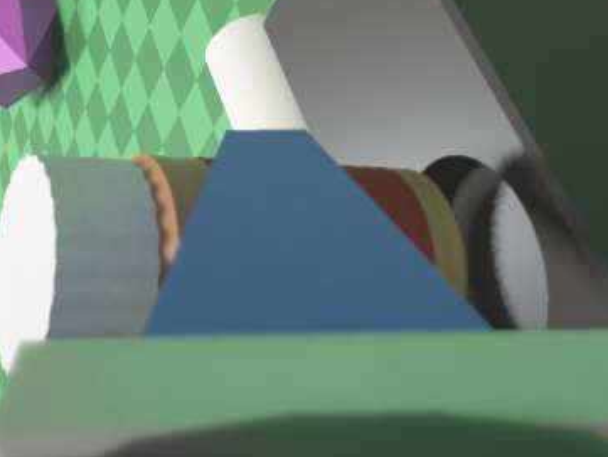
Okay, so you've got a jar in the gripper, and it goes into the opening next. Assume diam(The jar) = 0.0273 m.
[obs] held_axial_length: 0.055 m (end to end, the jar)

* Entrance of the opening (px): [466, 272]
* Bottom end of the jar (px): [415, 270]
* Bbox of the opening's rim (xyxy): [399, 154, 547, 395]
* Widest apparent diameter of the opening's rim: 244 px
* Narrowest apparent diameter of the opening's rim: 142 px
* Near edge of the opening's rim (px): [543, 261]
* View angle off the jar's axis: 55.5°
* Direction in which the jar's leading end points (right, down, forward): [0.90, 0.12, 0.42]
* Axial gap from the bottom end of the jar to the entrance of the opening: 10.2 mm
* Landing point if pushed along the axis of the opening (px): [475, 261]
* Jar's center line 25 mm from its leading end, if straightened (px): [253, 295]
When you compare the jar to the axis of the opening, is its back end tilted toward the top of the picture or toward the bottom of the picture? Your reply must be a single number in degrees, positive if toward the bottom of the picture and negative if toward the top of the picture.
-7.4
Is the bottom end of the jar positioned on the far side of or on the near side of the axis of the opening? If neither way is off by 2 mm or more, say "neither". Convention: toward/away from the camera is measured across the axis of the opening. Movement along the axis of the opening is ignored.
Near side
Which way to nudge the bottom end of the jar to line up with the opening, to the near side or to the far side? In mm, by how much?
2.5 mm to the far side
